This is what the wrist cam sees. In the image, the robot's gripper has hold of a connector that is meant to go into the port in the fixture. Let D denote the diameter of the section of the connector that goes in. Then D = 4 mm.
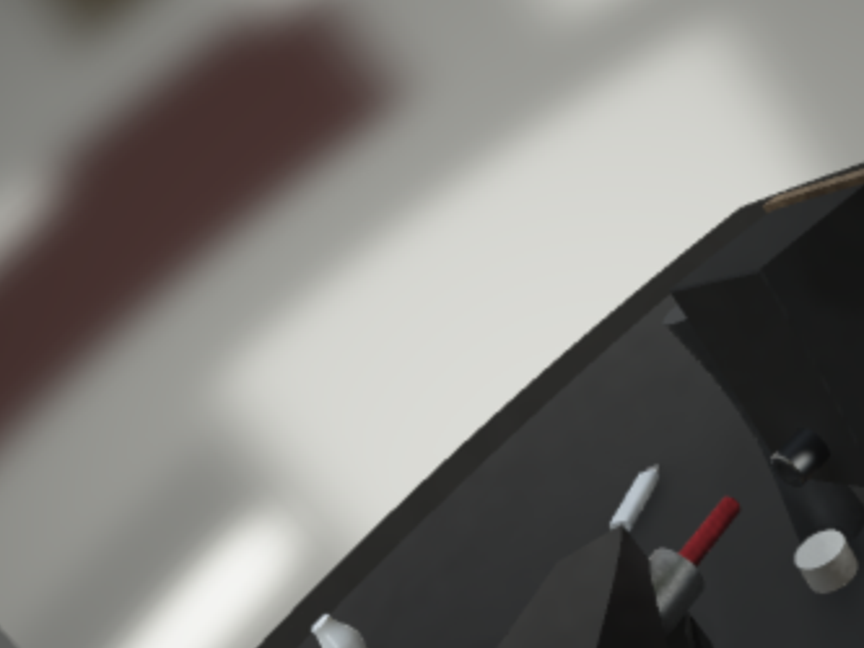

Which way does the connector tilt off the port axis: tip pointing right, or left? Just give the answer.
left

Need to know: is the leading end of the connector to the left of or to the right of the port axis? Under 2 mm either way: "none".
left

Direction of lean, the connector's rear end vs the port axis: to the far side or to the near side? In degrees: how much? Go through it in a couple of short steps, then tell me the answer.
If it were straight, the connector would be seen about 68° from end-on
It's seen about 57° from end-on
Its rear end leans 68 - 57 = 11° to the near side, so its tip points to the far side
Answer: near side, 11°

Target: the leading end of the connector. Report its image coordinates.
[733, 503]

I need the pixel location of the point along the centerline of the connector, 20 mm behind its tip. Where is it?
[672, 579]

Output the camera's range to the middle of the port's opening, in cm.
14.3 cm

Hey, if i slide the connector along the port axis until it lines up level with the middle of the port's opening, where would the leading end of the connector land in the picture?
[773, 461]
